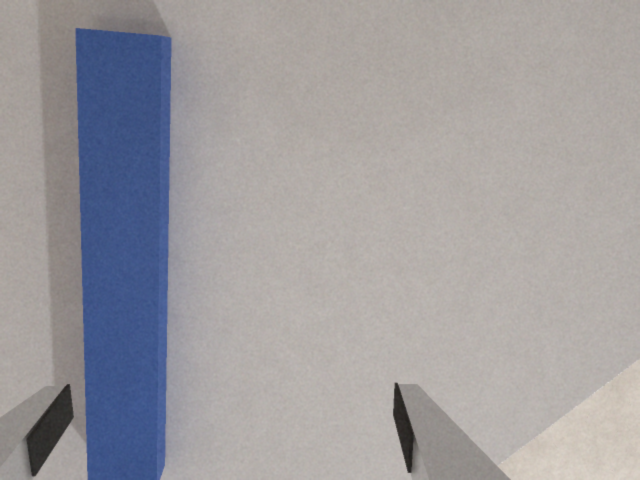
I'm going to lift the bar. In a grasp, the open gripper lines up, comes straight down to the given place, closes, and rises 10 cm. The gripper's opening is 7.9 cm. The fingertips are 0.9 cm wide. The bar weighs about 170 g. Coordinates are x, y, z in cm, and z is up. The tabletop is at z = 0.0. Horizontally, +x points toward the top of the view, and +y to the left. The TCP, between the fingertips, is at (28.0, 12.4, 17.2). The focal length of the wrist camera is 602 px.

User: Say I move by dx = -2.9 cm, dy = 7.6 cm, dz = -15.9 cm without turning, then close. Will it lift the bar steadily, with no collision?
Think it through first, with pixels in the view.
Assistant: Open fingertips: (43, 285) and (199, 285)
Their height above the table: 1.2 cm
Way in: clear.
The fingers overlap it by 0.9 cm from their tips.
Width at the pads: 3.7 cm
Once gripped, the pads press on it about 5° from head-on.
Weight: about 170 g
Center of mass: (126, 277), 0.3 cm horizontally from the middle of where it's gripped
The pads can hold that.
Answer: Yes.

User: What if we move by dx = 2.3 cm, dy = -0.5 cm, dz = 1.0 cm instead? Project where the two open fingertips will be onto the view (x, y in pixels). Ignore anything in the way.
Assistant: (67, 330) and (426, 329)
